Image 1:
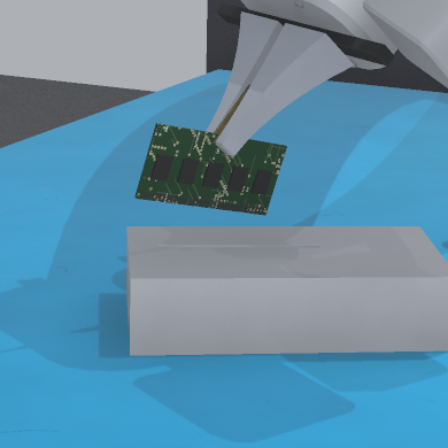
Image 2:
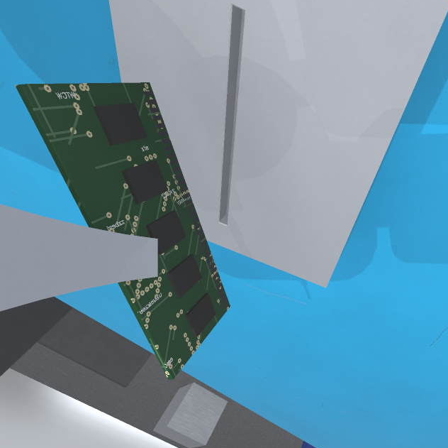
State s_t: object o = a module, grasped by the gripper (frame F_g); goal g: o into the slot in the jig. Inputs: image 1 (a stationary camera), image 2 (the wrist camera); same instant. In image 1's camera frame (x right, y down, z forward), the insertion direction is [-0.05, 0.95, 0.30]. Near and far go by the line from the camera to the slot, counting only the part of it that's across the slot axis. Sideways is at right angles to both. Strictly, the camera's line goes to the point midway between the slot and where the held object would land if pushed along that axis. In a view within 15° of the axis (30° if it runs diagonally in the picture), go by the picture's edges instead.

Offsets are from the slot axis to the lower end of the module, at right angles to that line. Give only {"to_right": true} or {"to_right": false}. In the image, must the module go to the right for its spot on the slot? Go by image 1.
{"to_right": true}
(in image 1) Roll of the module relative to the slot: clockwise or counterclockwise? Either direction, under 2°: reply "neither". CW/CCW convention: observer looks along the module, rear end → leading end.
Counterclockwise
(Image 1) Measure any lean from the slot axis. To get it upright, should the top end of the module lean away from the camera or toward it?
toward
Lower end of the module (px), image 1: (202, 206)
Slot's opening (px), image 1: (238, 246)
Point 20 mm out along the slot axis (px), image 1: (239, 204)
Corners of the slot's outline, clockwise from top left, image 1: (157, 245), (318, 245), (319, 247), (157, 247)
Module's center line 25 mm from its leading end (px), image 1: (218, 154)
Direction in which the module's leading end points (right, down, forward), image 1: [-0.31, 0.92, 0.23]
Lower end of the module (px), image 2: (194, 211)
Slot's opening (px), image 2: (228, 141)
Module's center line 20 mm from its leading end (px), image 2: (152, 237)
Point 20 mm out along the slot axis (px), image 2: (193, 170)
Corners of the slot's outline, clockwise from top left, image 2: (231, 5), (244, 11), (226, 225), (218, 222)
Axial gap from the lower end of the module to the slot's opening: 18.5 mm
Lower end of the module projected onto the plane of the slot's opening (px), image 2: (223, 182)
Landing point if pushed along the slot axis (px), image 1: (201, 246)
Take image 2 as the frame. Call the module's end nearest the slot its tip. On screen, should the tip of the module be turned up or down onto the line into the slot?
up
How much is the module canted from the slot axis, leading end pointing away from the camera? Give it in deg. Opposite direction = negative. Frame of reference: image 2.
+12.9
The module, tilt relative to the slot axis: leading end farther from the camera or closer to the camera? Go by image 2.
Farther
